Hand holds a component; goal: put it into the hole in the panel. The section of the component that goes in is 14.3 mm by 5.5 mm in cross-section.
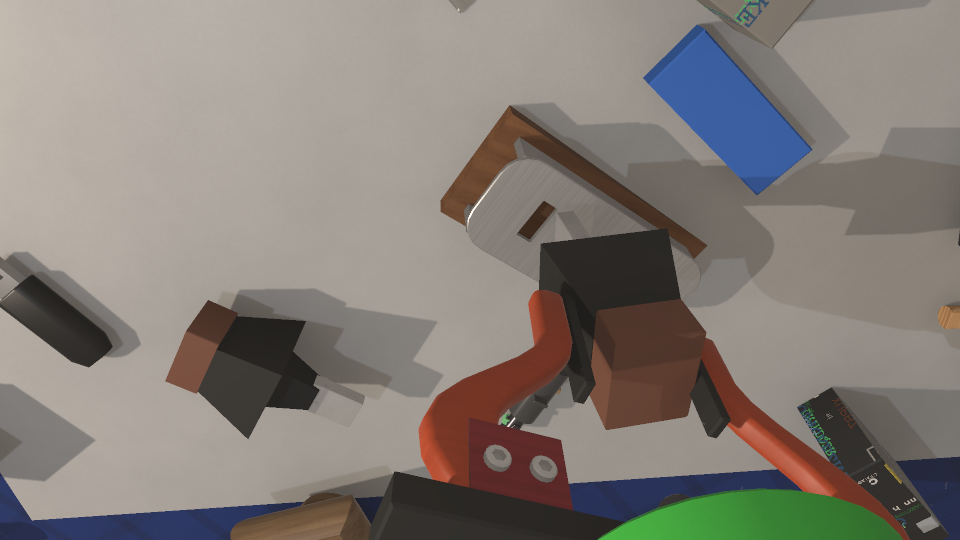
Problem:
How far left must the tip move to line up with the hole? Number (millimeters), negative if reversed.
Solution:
7

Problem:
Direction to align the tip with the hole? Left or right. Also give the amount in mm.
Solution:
7 mm left

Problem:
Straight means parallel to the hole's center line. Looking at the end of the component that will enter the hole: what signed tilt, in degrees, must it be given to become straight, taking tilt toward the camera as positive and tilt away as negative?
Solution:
-3°

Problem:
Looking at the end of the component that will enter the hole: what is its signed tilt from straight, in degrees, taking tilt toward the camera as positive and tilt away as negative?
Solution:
3°

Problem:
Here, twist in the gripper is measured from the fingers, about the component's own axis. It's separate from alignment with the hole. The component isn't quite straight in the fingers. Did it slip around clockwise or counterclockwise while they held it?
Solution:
It slipped around counterclockwise, 22 degrees.

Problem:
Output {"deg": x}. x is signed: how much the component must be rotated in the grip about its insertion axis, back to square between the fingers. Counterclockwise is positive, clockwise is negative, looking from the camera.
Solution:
{"deg": -22}

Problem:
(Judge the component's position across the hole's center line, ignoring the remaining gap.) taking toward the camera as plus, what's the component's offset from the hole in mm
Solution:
-2 mm

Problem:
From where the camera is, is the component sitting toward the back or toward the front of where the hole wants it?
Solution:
back

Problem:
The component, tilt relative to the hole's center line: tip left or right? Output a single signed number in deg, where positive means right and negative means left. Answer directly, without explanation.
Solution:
-7

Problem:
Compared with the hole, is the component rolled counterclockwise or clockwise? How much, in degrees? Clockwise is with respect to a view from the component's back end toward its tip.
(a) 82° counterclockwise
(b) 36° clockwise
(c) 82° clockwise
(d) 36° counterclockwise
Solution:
d

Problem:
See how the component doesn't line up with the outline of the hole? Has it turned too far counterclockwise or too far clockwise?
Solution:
counterclockwise

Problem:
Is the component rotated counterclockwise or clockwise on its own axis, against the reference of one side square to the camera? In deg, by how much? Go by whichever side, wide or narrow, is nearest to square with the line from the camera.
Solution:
29° clockwise
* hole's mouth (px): [536, 222]
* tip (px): [563, 230]
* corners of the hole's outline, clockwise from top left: [543, 200], [558, 209], [530, 242], [516, 234]
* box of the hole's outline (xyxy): [516, 200, 558, 242]
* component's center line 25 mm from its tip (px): [589, 274]
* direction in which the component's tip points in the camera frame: [-0.19, -0.54, 0.82]
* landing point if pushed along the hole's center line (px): [560, 221]
